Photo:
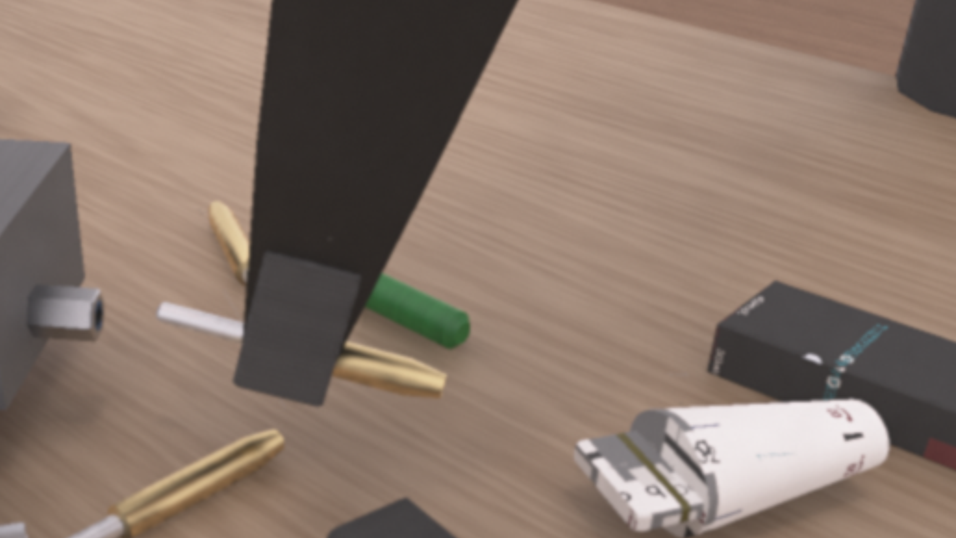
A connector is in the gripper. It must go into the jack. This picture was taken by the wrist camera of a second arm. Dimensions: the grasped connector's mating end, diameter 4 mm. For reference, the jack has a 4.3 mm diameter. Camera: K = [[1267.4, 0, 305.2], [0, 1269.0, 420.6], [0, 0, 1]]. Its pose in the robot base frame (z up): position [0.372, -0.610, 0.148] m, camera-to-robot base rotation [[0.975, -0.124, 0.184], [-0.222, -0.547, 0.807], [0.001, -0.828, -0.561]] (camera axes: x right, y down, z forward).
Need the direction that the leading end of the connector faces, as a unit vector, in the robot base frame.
[-0.87, 0.46, 0.14]
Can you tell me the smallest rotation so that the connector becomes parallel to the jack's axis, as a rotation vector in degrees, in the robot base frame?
[-3, -7, 7]
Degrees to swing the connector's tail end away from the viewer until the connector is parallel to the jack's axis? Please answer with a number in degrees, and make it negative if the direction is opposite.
2
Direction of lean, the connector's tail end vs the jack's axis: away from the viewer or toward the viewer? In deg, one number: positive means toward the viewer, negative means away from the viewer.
2
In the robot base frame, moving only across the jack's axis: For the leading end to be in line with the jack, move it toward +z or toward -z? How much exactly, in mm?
-z, 3.4 mm
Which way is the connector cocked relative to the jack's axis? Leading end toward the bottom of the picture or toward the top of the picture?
up
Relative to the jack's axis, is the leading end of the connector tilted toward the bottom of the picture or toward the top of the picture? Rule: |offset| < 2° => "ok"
up
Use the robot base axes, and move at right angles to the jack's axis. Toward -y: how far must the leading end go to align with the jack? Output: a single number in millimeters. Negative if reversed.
-2.5
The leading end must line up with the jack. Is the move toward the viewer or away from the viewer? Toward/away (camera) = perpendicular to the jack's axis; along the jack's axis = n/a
away
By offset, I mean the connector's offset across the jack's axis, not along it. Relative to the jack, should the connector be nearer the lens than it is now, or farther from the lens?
Farther
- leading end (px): [158, 311]
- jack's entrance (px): [98, 315]
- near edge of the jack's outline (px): [95, 315]
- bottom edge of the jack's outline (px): [98, 326]
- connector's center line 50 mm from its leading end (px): [409, 378]
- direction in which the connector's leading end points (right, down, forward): [-0.96, -0.26, 0.14]
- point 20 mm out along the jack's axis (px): [198, 322]
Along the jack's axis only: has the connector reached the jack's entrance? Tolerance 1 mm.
no
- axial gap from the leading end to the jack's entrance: 13.0 mm
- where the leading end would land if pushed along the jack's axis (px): [93, 306]
